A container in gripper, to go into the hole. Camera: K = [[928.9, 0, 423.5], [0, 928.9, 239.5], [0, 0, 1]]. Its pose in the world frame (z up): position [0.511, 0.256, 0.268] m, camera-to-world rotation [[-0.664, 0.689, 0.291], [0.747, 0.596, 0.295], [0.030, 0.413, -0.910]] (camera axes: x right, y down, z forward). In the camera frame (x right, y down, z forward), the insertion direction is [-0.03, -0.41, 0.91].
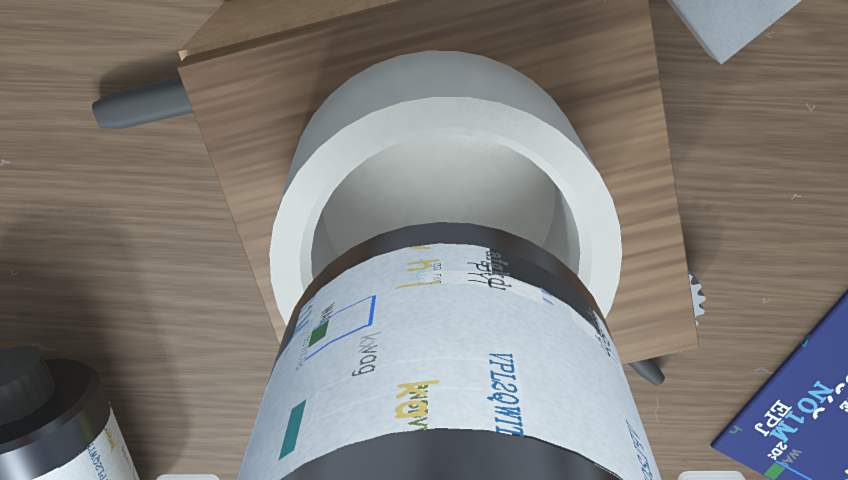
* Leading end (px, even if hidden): x=446, y=369
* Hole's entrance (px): x=446, y=267
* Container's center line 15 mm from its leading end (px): x=447, y=425
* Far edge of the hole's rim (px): x=458, y=381
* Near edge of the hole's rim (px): x=433, y=138
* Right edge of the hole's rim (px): x=581, y=253
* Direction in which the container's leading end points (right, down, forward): [0.02, -0.39, 0.92]
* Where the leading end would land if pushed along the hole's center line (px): x=436, y=263
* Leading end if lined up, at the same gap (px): x=459, y=375
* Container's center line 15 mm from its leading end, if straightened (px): x=451, y=427

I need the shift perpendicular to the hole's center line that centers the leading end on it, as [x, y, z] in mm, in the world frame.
[-0.6, 2.2, 0.0]

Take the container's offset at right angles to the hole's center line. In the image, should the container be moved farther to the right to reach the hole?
Yes

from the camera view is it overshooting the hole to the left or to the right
to the left

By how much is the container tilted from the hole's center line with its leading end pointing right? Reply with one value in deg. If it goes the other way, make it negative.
2

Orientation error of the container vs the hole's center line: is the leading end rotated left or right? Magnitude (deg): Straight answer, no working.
2° right

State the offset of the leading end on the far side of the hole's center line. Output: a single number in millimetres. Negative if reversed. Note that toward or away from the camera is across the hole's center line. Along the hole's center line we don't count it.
-1.2

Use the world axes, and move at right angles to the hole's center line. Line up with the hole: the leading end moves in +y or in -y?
+y

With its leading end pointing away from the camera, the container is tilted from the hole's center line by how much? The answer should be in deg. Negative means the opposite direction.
2

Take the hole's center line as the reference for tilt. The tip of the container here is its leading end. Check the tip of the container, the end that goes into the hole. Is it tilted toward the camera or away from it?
Away from it

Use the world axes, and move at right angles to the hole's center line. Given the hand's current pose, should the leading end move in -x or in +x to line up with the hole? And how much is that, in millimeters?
0.6 mm -x

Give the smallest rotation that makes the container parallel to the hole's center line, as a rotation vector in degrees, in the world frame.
[-3, -1, 0]
